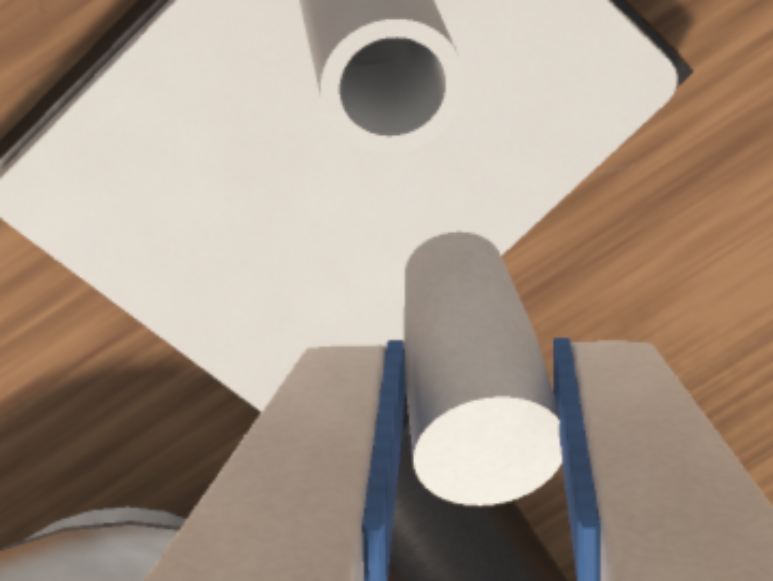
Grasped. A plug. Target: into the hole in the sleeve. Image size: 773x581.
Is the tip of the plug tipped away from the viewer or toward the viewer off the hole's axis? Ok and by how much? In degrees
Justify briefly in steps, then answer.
If it were straight, the plug would be seen about 31° from end-on
It's seen about 42° from end-on
Its rear end leans 42 - 31 = 11° away from the viewer, so its tip points toward the viewer
So: 11 deg toward

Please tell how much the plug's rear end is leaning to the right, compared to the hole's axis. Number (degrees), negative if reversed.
-5

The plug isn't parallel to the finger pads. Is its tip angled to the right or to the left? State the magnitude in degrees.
8 deg left

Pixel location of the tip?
(453, 269)

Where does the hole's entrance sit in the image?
(393, 87)

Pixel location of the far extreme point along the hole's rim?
(408, 133)

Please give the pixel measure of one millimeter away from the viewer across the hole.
7.4

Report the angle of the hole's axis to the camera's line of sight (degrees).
24

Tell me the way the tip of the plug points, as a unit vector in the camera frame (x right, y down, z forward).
[-0.12, -0.56, 0.82]

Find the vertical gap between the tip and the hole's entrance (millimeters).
45.3

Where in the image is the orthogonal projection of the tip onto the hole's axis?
(453, 269)

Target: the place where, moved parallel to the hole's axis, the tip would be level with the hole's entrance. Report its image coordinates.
(393, 87)
